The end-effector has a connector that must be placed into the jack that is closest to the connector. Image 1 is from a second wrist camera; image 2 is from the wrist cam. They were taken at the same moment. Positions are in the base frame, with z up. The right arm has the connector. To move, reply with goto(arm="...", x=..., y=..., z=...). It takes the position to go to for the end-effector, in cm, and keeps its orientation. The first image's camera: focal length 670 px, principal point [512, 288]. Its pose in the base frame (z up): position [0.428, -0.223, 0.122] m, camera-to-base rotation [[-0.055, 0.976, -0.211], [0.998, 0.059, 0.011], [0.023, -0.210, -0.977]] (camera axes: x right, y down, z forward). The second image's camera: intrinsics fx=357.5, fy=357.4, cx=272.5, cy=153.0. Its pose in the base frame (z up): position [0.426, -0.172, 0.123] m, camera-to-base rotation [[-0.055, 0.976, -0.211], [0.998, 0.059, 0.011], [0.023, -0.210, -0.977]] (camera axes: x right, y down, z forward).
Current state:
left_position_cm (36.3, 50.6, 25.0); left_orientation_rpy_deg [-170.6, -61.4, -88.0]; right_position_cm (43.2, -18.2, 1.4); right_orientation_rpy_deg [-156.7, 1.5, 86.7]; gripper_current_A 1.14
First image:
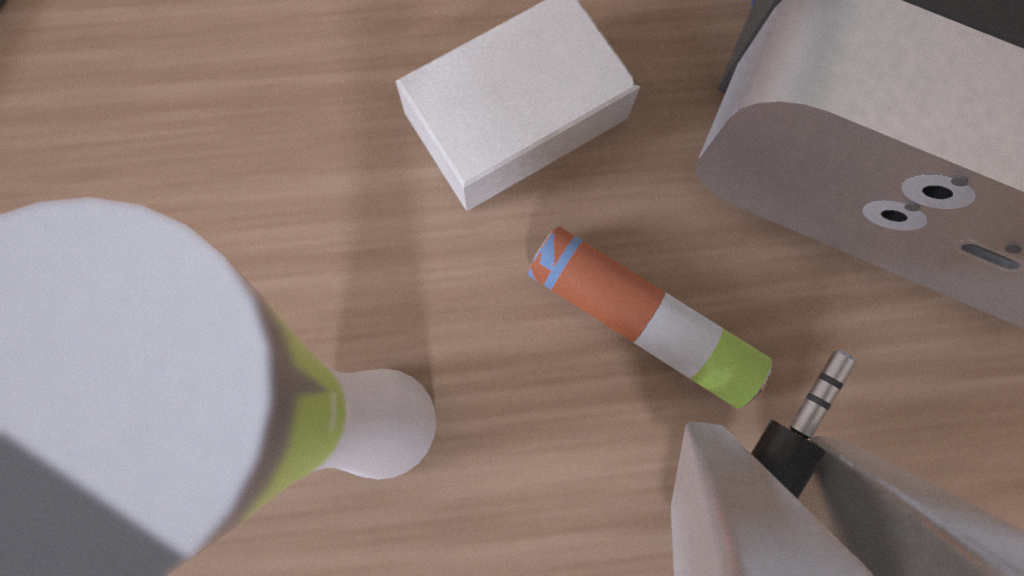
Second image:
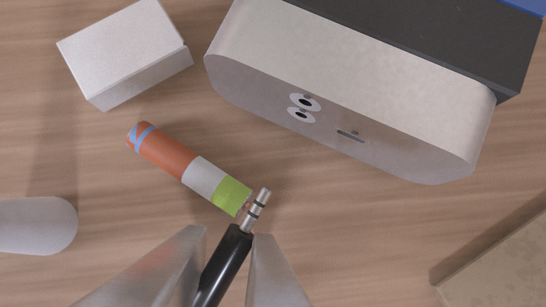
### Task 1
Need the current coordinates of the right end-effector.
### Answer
(43.2, -18.2, 1.4)
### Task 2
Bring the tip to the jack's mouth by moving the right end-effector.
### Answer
goto(arm="right", x=41.0, y=-17.3, z=1.4)
